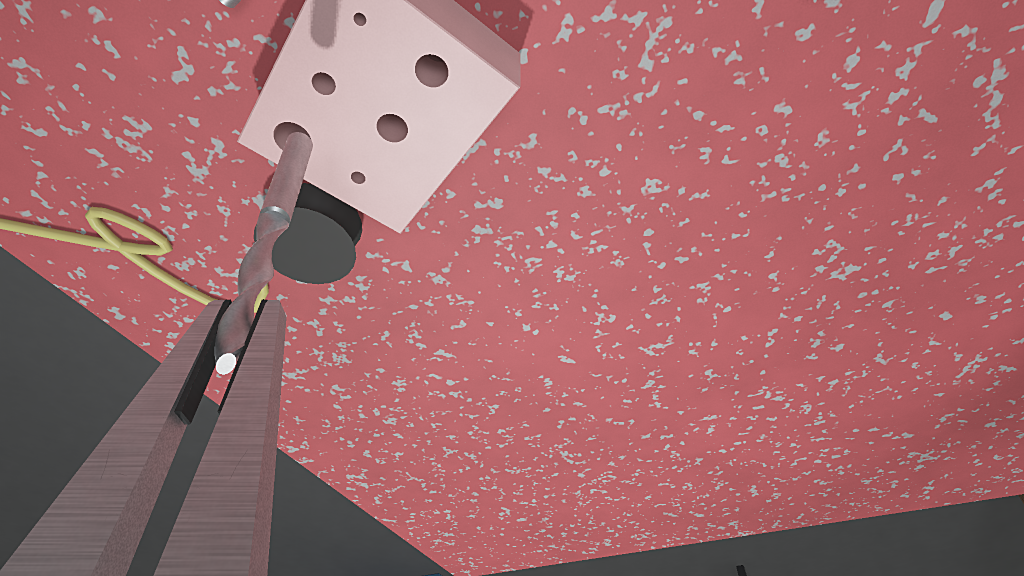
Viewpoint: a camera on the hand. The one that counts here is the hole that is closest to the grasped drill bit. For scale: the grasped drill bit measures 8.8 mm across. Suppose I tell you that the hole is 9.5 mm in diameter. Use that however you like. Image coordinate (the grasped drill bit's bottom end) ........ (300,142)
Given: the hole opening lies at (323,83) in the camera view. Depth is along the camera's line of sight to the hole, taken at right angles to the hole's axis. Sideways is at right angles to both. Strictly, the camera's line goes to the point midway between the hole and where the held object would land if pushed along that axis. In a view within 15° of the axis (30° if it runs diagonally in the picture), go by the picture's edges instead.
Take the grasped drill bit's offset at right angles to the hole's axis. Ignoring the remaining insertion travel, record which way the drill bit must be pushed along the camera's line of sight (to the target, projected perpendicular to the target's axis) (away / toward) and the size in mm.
Toward, 2.5 mm

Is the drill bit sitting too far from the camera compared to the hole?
Yes

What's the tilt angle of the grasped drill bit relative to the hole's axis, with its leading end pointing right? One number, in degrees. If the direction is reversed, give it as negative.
-4.8

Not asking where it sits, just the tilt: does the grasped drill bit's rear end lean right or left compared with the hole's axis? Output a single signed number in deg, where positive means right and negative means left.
4.8
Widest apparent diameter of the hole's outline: 26 px
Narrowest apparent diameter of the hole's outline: 20 px
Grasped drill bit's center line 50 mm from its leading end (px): (270,230)
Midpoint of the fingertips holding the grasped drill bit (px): (250,305)
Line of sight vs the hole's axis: 30.0°
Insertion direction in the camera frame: [0.01, -0.71, 0.71]
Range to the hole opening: 25.8 cm
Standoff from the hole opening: 3.92 cm
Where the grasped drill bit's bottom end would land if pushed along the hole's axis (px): (327,92)
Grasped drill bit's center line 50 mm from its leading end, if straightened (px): (253,228)
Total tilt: 5.6°
